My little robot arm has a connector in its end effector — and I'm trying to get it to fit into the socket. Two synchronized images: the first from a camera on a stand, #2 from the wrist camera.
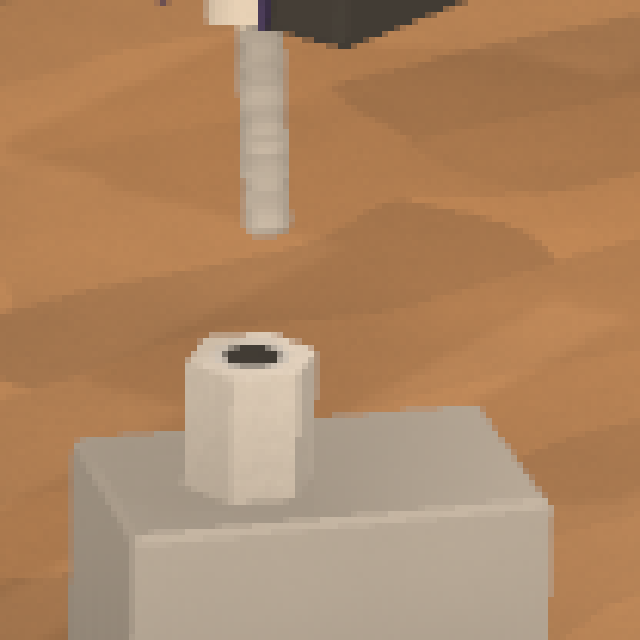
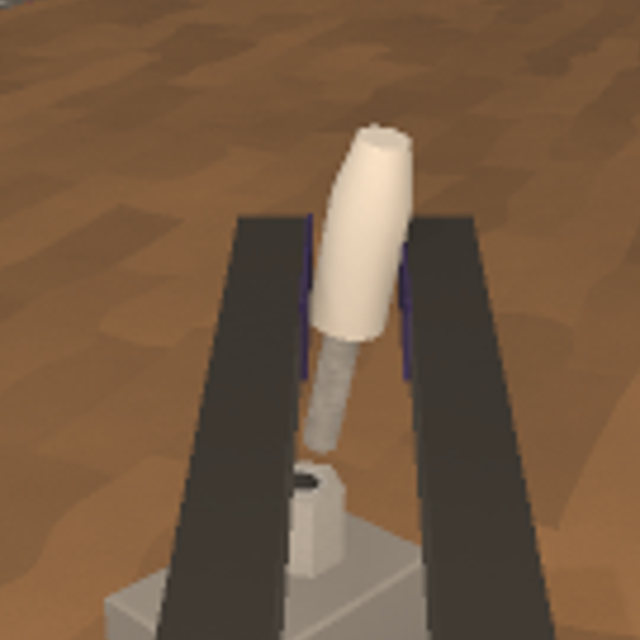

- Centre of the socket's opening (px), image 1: (251, 355)
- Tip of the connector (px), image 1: (267, 233)
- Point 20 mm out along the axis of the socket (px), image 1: (258, 126)
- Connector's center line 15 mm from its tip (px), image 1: (260, 54)
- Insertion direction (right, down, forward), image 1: [-0.04, 0.98, 0.19]
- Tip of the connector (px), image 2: (318, 445)
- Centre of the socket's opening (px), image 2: (300, 482)
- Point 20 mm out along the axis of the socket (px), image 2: (300, 338)
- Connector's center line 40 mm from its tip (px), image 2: (383, 142)
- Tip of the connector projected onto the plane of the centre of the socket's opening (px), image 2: (318, 505)
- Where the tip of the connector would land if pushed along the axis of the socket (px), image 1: (264, 329)
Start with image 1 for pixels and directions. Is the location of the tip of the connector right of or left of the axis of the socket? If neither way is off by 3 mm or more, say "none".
none
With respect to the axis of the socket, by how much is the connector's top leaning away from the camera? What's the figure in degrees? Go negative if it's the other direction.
11
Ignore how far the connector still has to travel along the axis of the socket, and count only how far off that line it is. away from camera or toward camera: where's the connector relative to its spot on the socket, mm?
away from camera, 5.8 mm
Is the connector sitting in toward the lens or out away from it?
out
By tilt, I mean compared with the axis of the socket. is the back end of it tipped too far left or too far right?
left
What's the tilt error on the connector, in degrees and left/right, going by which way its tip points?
4° right
